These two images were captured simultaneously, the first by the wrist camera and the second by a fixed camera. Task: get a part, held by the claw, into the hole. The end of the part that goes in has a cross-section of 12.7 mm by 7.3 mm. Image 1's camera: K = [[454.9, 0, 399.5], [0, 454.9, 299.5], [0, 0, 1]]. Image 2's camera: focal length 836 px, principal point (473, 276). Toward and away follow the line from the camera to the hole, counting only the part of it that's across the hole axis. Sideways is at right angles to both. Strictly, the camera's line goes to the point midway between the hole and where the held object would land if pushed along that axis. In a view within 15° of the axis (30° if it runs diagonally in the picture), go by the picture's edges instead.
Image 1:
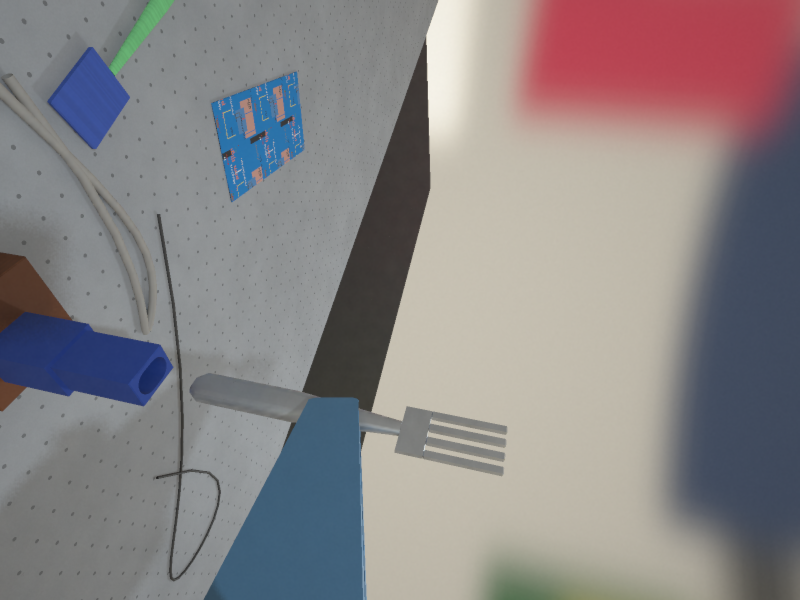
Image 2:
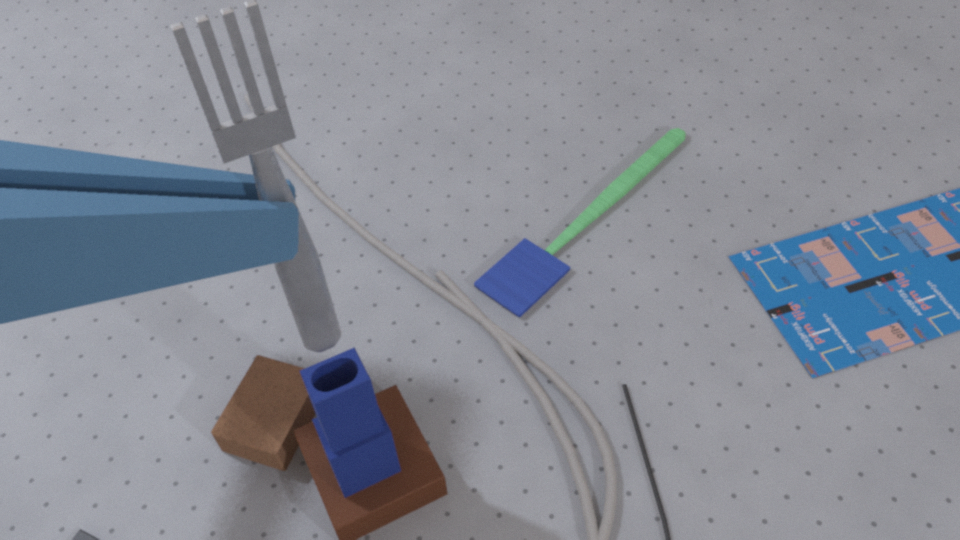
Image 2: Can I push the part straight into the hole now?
Yes. It's lined up and straight, so slide it straight in.

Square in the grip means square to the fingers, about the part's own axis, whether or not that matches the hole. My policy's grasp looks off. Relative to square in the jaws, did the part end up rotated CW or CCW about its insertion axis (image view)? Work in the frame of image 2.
CCW

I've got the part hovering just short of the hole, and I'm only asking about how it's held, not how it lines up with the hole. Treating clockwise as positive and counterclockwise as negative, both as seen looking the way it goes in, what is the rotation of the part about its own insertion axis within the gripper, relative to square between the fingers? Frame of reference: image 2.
-13°
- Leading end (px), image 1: (195, 385)
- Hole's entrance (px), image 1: (153, 375)
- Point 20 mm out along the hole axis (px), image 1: (196, 384)
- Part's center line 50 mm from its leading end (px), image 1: (311, 409)
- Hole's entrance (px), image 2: (334, 374)
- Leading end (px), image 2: (324, 344)
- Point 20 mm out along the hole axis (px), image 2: (324, 341)
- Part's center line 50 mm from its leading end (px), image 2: (290, 243)
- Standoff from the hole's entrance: 19 mm
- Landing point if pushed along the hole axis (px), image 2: (335, 376)
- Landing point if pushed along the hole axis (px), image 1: (153, 376)
